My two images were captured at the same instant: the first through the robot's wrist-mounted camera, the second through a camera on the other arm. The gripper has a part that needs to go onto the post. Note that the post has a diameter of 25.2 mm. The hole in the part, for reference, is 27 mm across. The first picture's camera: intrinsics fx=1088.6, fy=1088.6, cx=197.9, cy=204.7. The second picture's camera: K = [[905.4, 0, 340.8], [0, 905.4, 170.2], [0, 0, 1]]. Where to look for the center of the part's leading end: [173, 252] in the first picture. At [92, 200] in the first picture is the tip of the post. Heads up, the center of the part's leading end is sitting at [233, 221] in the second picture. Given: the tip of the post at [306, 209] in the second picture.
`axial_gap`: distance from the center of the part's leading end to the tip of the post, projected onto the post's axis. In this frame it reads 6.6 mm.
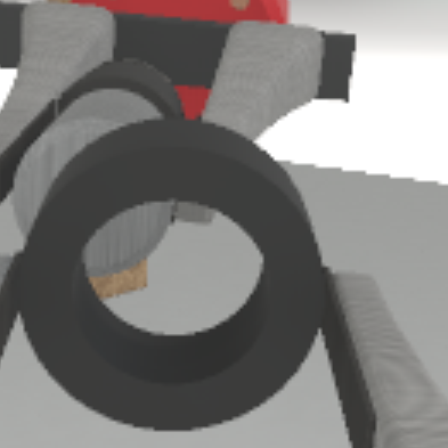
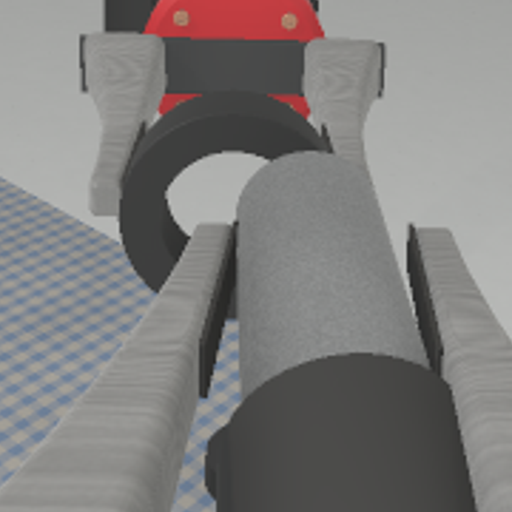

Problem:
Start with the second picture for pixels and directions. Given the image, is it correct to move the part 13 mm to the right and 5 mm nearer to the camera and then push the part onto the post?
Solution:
Not yet. Swing the part's rear end 8° nearer to the camera, pivoting on its leading end. Then make that move, and slide it straight on.
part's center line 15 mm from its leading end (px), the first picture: [171, 291]
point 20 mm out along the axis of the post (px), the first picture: [81, 227]
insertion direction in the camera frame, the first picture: [-0.02, -0.19, 0.98]
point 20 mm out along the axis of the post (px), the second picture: [298, 160]
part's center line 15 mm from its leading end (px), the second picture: [233, 192]
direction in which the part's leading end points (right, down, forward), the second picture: [0.11, 0.33, -0.94]
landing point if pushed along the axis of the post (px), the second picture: [233, 239]
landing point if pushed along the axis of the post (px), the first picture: [173, 243]

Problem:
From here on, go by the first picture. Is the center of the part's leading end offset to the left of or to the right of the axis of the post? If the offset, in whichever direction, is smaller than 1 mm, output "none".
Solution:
right

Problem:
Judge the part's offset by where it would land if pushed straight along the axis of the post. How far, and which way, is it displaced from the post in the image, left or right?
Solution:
13 mm right

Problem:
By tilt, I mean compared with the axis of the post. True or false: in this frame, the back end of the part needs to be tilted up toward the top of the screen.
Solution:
True

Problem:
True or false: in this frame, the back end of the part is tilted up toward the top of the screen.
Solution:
False
